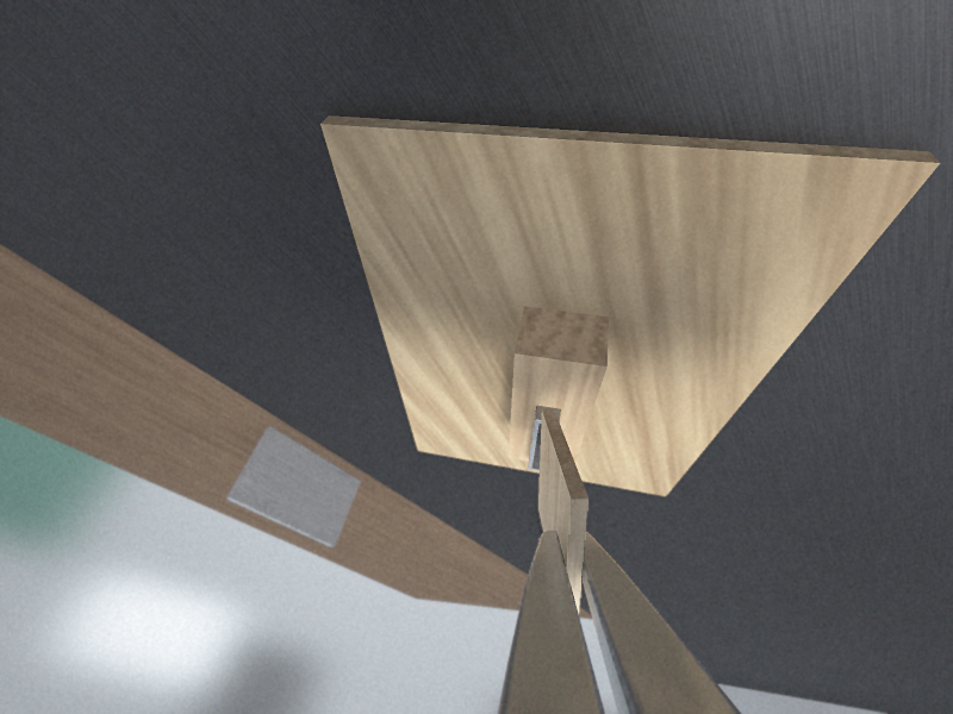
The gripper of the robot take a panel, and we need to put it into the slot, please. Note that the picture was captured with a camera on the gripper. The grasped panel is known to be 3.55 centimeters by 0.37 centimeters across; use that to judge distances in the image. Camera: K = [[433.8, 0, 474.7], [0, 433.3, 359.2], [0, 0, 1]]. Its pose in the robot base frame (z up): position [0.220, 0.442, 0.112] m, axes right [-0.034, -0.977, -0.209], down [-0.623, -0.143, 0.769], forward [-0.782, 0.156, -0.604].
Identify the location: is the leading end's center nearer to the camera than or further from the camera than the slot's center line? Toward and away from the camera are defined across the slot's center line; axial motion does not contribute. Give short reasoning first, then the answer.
Leading end at (545,460), slot at (541,449)
Gap along the axis ≈ 16.6 mm
Pushed straight in, it lands at (551,415)
Its miss has a component of 34.4 px nearer to the camera
Scale that way ≈ 1.38 px/mm
Offset = 34.4 / 1.38 = 24.9 mm
Answer: Nearer
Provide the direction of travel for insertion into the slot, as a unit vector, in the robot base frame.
[0.00, 0.00, -1.00]
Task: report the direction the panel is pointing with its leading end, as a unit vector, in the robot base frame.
[-0.53, 0.19, -0.82]
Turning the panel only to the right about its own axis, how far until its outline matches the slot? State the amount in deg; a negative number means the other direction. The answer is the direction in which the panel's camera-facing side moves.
3
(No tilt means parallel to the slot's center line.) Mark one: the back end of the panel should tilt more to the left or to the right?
left
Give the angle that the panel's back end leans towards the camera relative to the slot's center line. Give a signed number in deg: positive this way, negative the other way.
33
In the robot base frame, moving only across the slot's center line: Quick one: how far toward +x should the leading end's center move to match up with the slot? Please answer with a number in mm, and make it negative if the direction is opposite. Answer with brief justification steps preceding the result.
Move to the right ≈ -1.8 mm, along [0.03, -1.00, 0.00]
Move further from the camera ≈ 24.9 mm, along [-1.00, -0.03, 0.00]
x: -1.8 × 0.03 + 24.9 × -1.0 = -25.0 mm
Answer: -25.0
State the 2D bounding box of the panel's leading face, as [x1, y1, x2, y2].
[538, 408, 554, 507]
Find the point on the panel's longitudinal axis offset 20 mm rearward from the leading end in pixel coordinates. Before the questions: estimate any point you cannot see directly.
(556,500)
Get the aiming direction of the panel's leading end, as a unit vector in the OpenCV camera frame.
[0.00, -0.33, 0.94]
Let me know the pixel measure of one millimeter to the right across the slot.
2.7
